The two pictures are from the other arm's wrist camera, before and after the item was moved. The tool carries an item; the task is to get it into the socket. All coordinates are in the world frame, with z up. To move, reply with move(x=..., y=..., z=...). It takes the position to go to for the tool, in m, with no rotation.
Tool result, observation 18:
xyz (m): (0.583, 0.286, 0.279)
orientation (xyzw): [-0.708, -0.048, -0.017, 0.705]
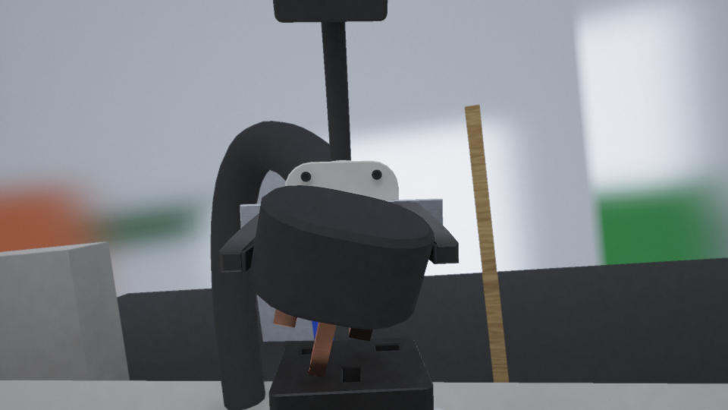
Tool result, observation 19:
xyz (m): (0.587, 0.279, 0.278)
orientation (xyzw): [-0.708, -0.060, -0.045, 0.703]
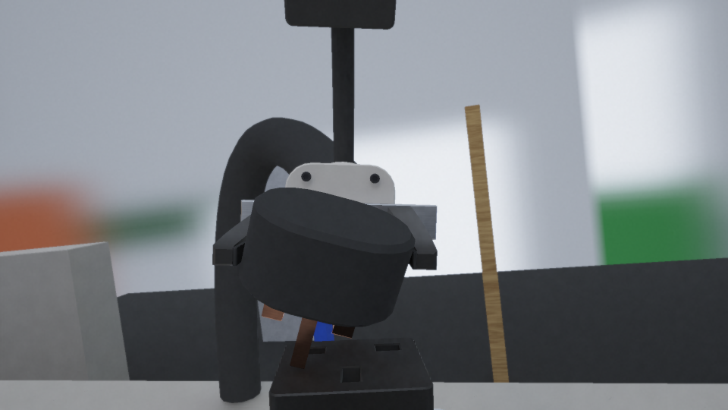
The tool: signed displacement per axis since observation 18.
(0.004, -0.007, -0.001)
